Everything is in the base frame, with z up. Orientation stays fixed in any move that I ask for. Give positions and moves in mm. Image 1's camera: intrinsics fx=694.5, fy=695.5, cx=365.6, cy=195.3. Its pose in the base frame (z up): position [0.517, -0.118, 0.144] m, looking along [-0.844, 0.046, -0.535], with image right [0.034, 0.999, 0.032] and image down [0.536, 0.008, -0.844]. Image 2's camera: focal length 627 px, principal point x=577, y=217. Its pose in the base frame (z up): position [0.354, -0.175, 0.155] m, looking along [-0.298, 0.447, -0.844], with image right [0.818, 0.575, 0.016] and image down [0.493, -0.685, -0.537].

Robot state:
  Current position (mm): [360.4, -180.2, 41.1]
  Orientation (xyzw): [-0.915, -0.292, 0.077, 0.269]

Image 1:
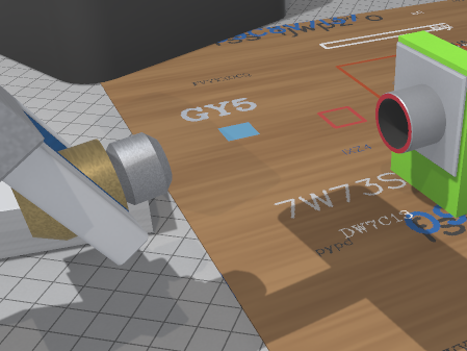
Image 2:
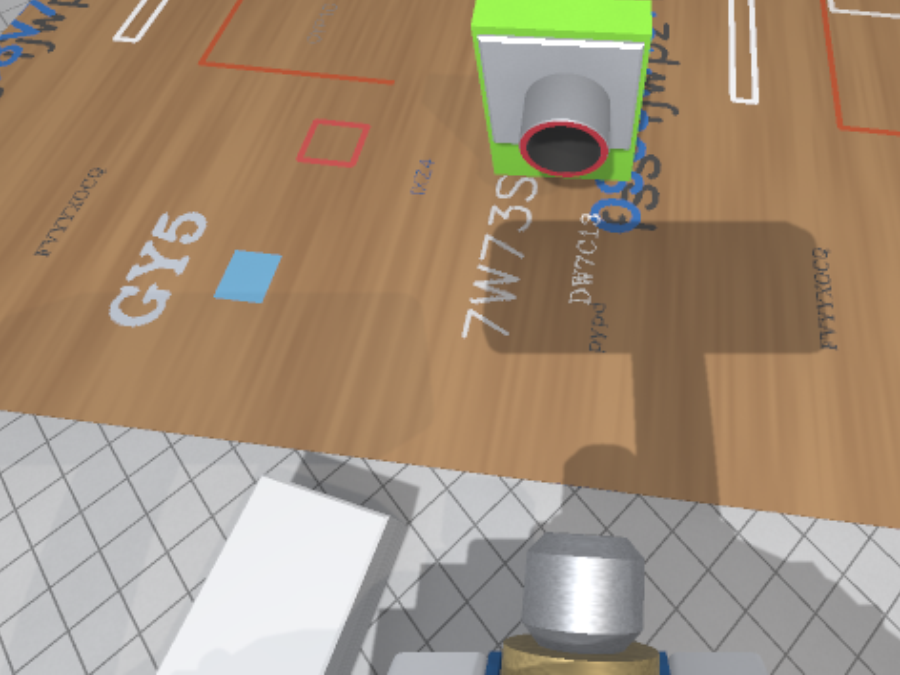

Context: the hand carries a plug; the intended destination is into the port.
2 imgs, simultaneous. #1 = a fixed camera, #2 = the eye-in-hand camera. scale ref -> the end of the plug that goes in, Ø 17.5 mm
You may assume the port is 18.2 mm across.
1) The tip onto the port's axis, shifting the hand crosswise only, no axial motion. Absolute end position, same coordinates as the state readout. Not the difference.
[352.9, -184.9, 26.7]
